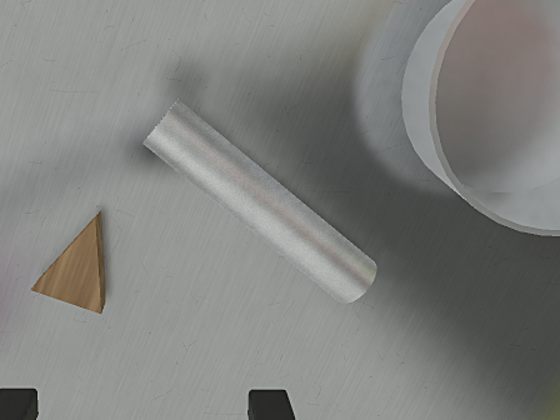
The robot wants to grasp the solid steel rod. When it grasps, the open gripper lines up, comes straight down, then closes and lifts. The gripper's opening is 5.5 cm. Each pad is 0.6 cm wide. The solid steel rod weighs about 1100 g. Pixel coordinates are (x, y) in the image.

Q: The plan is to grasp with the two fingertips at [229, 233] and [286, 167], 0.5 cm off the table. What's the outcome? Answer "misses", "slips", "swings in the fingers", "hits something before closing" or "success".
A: success
